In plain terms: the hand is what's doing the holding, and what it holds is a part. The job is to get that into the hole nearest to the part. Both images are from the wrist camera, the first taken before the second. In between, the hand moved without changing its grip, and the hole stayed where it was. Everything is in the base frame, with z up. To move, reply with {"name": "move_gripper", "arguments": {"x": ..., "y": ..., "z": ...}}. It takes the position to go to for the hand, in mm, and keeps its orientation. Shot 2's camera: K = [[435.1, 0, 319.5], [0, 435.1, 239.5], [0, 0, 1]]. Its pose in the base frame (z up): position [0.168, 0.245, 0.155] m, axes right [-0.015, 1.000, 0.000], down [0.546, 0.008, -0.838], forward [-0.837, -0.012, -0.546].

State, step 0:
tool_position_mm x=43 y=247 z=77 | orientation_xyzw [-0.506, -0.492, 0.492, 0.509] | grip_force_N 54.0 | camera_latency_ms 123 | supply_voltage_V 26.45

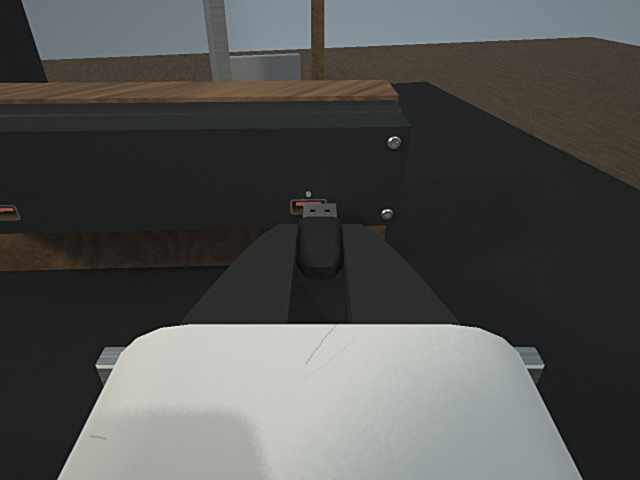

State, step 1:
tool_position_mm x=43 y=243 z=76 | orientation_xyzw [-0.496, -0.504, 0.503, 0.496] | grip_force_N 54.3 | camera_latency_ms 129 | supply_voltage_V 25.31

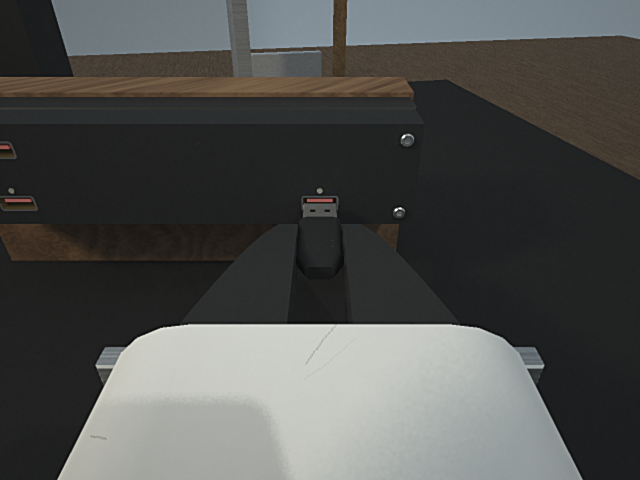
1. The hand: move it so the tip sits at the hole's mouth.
{"name": "move_gripper", "arguments": {"x": 39, "y": 243, "z": 76}}
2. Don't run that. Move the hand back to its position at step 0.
{"name": "move_gripper", "arguments": {"x": 43, "y": 247, "z": 77}}
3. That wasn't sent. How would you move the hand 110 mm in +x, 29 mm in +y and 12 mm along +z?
{"name": "move_gripper", "arguments": {"x": 153, "y": 272, "z": 88}}
